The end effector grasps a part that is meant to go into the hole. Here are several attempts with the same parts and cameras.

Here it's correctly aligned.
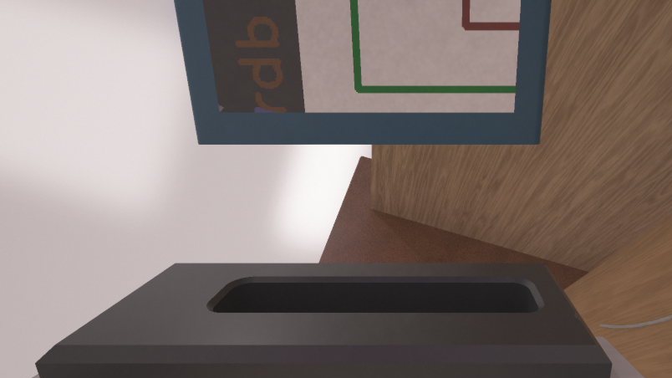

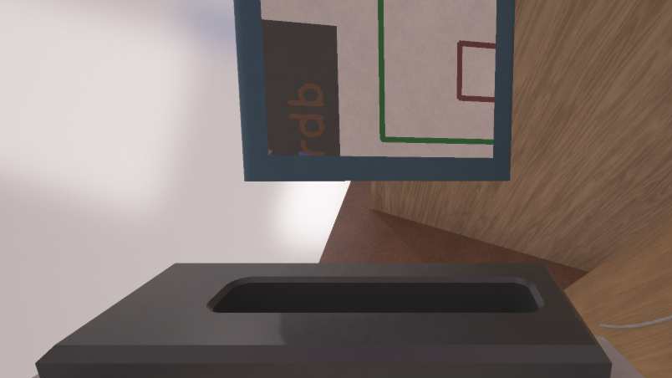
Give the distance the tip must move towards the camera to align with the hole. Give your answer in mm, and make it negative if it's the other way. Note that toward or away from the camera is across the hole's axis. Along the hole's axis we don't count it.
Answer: +17
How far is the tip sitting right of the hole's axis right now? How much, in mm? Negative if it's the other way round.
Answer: +2
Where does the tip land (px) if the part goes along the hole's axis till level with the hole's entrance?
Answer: (387, 259)
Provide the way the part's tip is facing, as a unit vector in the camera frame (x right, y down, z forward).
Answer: [0.00, 0.99, 0.15]

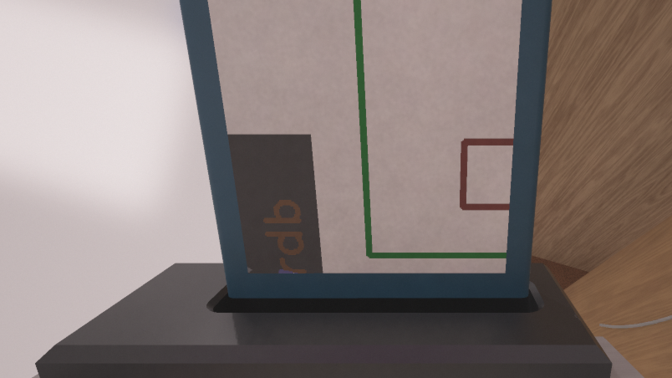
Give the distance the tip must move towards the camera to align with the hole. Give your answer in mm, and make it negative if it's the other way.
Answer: +1
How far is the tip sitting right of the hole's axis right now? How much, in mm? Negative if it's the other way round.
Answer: 0
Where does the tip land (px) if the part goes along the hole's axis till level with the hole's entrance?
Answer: (380, 290)
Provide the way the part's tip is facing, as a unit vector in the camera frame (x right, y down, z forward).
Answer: [0.00, 0.95, 0.32]
